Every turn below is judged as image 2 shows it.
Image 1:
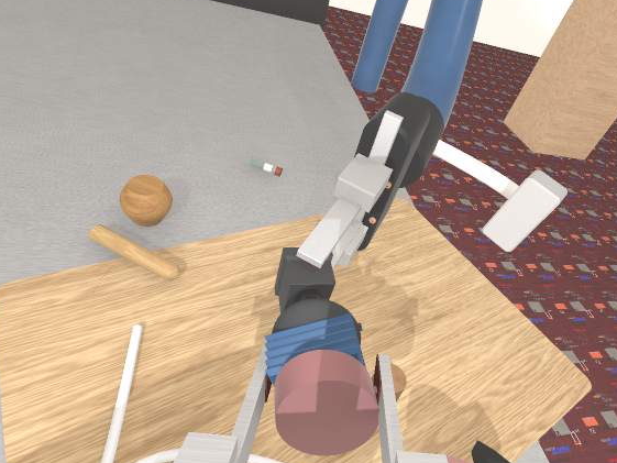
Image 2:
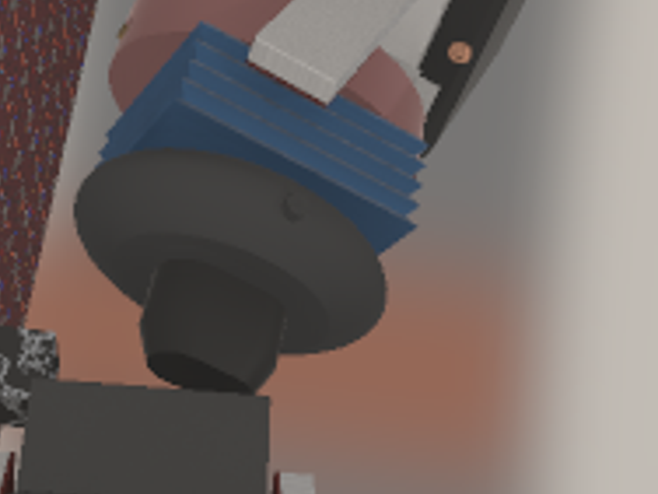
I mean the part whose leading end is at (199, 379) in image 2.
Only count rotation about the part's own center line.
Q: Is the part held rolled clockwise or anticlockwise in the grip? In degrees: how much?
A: Clockwise, 15.3°
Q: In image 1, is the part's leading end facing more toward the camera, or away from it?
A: Away
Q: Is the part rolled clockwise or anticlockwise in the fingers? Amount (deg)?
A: Clockwise, 15.3°
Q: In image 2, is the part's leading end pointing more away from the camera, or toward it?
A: Toward
